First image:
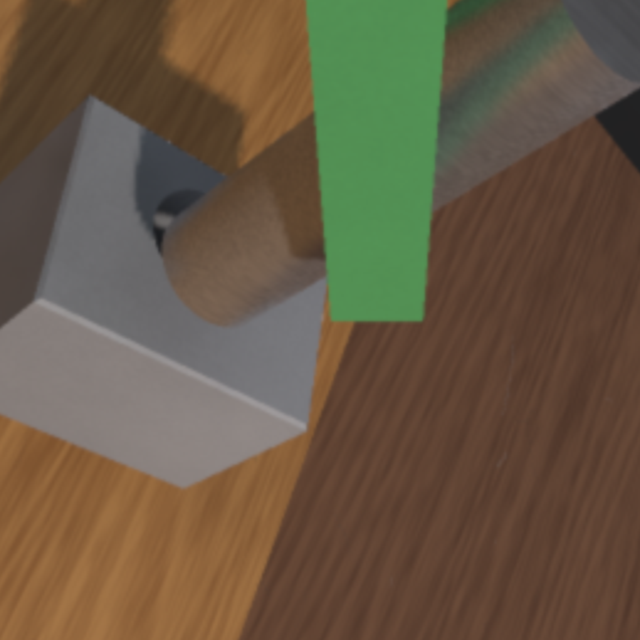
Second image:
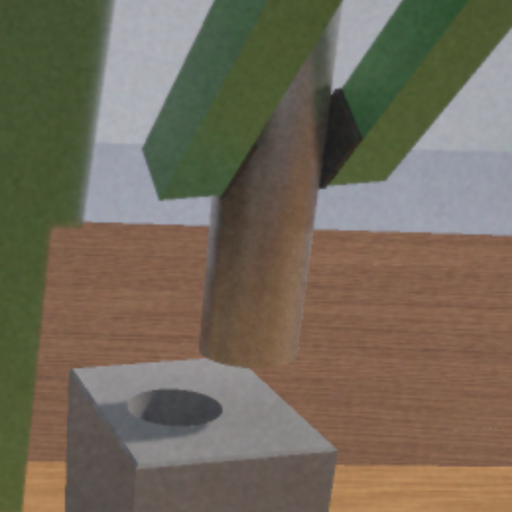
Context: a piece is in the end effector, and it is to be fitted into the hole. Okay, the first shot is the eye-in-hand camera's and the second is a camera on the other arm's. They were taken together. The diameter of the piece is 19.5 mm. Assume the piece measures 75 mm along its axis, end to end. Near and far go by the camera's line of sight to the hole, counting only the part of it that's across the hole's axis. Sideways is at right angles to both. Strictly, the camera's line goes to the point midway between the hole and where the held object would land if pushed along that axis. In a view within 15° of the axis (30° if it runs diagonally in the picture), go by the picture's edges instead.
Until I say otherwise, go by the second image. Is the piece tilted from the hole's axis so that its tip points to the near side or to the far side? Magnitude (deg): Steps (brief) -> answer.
If it were straight, the piece would be seen about 70° from end-on
It's seen about 70° from end-on
Its tail end leans 70 - 70 = 0°
=> 0°
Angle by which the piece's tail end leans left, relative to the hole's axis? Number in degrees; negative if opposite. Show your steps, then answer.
Tip at [247, 350]
30 mm back along its center line: [263, 201]
If it were straight, that would be at [263, 201]
The difference has a component of 0.0 px right
At about 5.41 px/mm, that's 0.0 / 5.41 = 0.0 mm
Its tail end leans asin(0.0 / 30) = 0° that way
=> 0
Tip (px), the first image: [216, 267]
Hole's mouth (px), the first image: [204, 243]
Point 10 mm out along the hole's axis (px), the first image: [239, 219]
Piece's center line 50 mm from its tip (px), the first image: [444, 112]
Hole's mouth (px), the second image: [174, 406]
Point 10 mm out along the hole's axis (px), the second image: [178, 361]
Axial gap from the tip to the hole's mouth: 12.8 mm
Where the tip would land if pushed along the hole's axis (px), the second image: [241, 409]
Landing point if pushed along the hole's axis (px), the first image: [171, 298]
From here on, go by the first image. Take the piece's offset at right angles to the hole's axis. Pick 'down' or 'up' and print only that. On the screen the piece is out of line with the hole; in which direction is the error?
down
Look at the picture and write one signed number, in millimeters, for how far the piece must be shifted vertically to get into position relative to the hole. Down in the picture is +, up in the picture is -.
-4.2 mm
